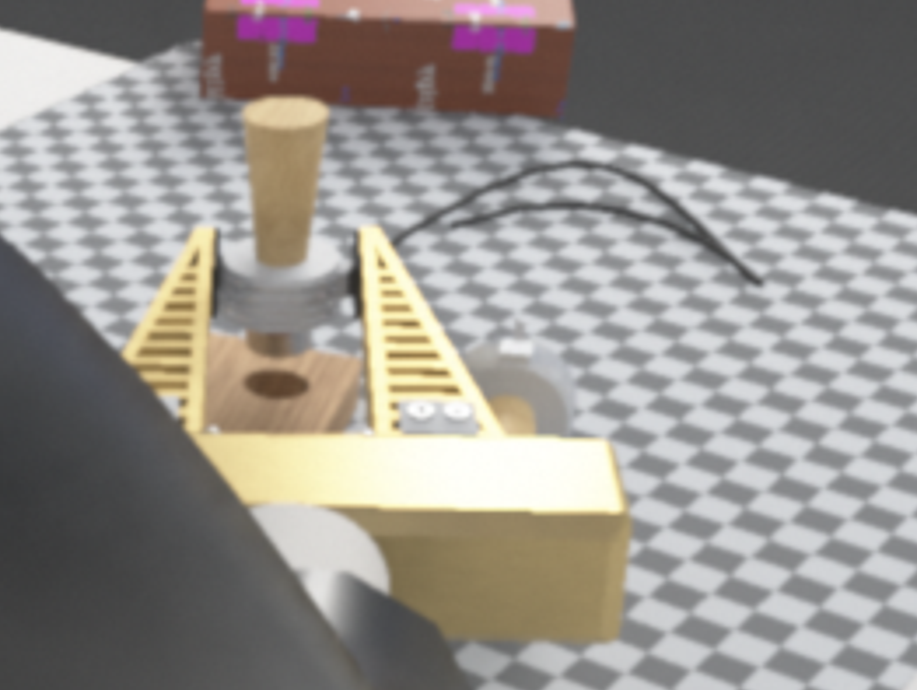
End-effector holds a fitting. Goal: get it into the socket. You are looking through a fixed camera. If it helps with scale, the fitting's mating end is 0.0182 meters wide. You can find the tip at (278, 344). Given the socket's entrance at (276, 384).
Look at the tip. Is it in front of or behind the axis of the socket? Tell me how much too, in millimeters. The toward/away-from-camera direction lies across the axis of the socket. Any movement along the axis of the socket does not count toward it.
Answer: 2 mm behind
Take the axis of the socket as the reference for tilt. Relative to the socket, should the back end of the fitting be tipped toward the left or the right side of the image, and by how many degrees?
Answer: Toward the right side, 3 degrees
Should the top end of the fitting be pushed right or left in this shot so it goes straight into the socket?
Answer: Right.
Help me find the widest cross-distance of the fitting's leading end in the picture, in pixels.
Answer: 63
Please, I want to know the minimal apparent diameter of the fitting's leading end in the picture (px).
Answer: 28
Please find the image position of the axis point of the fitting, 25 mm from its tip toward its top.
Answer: (281, 261)
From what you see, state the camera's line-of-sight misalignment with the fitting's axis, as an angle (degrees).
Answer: 64
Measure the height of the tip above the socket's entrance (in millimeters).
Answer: 11
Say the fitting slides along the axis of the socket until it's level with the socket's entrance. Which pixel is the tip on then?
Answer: (275, 380)
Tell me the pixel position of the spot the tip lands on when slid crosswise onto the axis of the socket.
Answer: (279, 348)
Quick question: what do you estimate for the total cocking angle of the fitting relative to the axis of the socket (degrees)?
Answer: 3
